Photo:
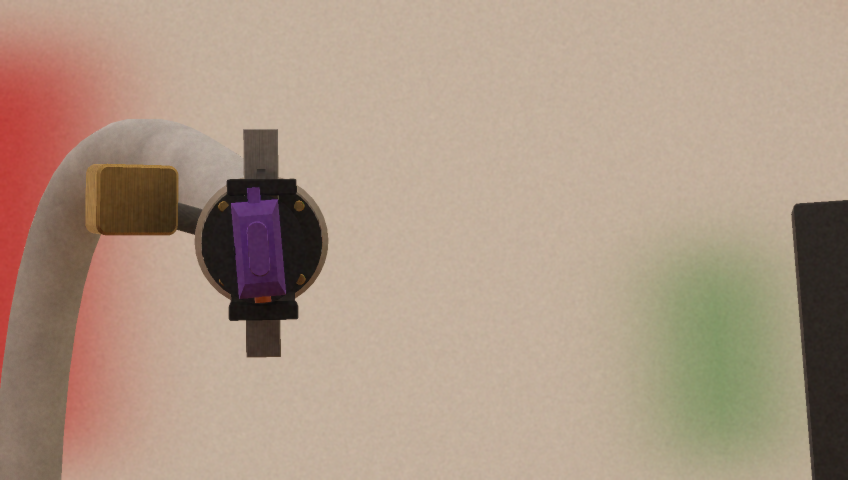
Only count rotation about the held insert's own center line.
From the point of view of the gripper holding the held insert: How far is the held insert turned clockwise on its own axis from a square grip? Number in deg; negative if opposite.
4
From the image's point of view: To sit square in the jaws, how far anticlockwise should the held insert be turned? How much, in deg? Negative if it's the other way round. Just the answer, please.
-4
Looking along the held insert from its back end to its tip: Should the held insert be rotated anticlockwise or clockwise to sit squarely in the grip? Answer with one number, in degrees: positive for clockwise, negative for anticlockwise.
-4
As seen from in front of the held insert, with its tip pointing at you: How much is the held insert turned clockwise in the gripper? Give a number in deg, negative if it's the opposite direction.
-4
